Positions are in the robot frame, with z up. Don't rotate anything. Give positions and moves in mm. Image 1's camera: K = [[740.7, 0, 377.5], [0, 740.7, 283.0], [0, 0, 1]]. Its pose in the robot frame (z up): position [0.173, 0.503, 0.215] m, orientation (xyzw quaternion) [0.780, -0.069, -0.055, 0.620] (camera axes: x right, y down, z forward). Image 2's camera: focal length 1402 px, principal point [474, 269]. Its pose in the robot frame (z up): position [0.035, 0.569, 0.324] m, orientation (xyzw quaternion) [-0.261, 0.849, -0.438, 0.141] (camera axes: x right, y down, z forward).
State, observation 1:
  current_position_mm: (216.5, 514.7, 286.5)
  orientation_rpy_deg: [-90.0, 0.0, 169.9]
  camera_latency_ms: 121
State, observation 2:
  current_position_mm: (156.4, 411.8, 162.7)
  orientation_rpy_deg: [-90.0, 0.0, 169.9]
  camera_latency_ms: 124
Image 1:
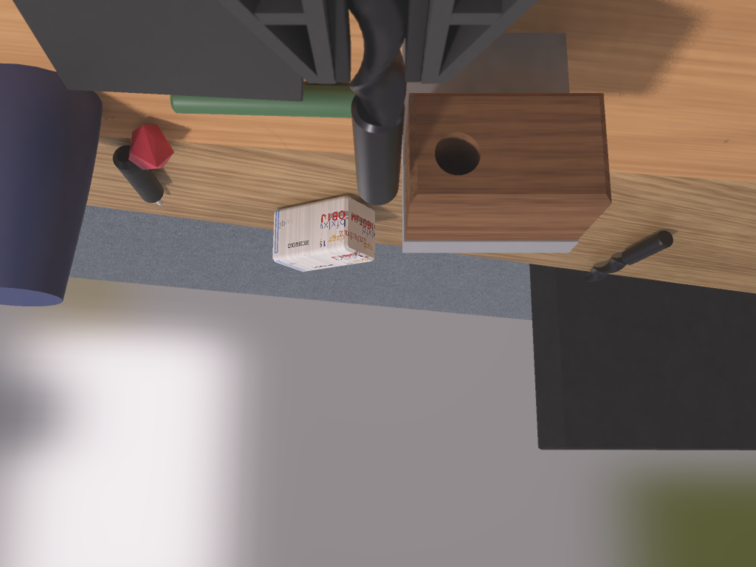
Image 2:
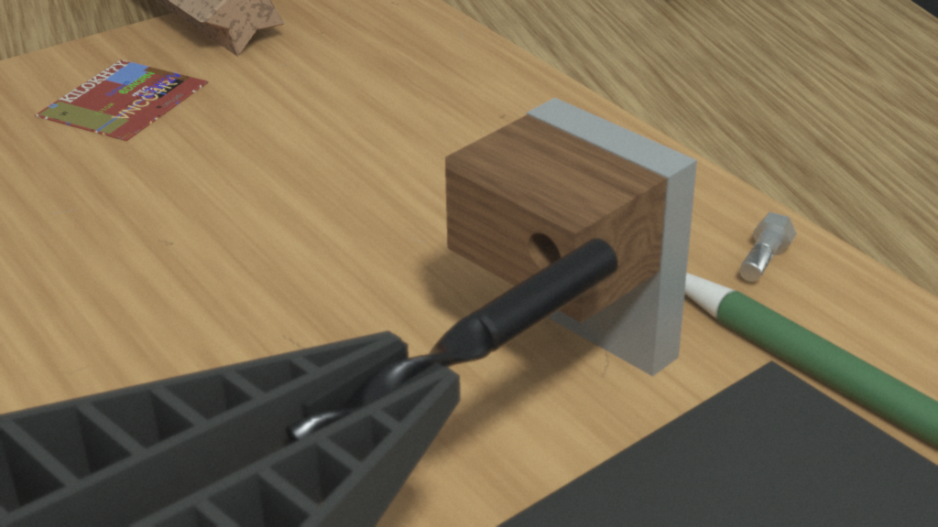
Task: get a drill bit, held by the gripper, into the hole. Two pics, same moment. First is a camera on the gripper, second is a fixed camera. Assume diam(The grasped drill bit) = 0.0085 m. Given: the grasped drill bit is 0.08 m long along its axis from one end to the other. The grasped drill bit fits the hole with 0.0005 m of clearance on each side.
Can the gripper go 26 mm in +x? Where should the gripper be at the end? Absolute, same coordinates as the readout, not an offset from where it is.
(182.4, 411.8, 162.7)
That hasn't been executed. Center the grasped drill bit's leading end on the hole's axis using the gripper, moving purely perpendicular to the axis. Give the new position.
(172.6, 408.9, 155.4)
